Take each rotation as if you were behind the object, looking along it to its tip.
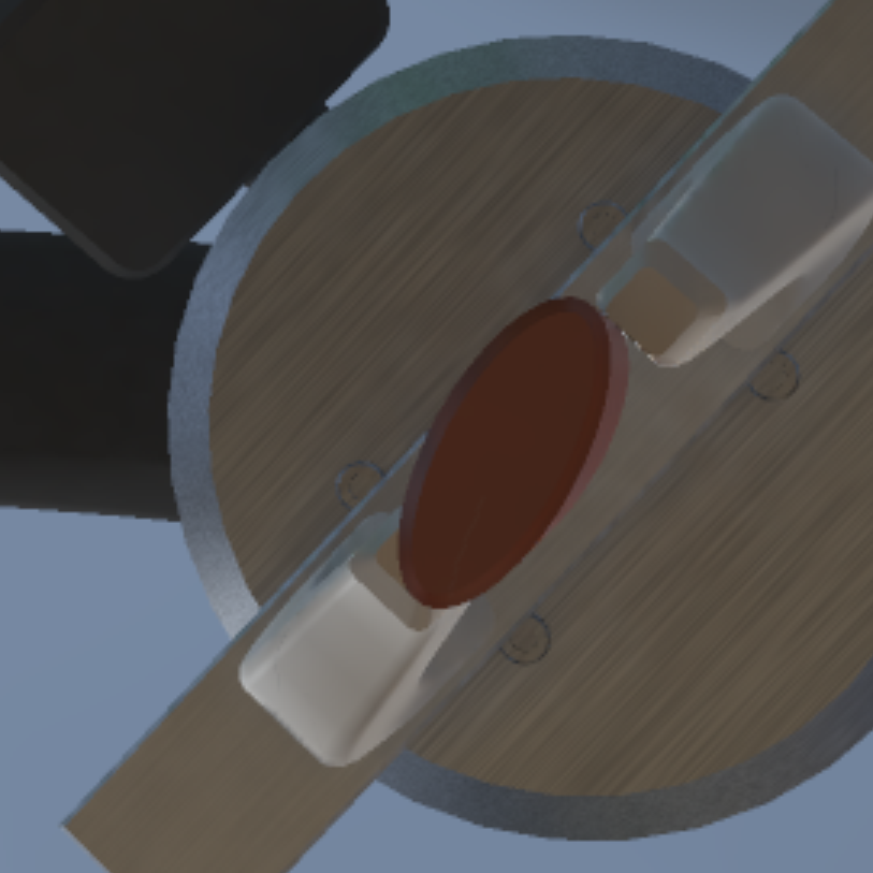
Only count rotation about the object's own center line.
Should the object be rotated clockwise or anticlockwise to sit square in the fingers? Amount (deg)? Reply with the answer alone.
anticlockwise, 14°
